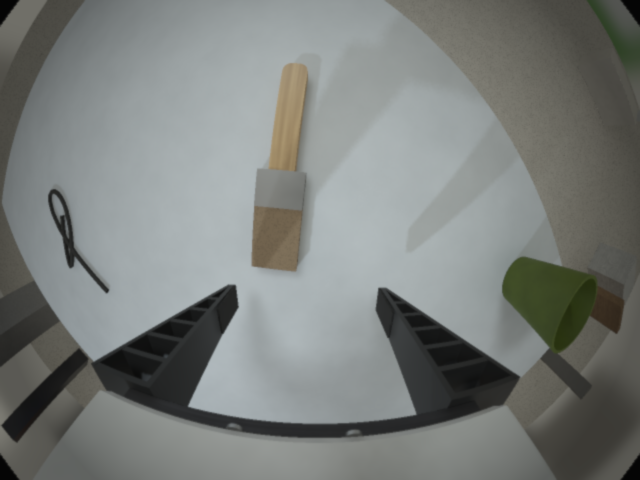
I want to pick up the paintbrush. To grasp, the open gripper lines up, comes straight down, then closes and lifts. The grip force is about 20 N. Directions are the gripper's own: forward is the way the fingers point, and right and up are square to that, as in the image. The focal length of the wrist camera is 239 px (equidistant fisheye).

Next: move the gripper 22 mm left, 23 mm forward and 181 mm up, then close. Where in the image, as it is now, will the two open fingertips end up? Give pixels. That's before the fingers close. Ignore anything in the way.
[221, 54] and [347, 48]

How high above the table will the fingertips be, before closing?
9 mm

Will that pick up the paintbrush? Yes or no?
No
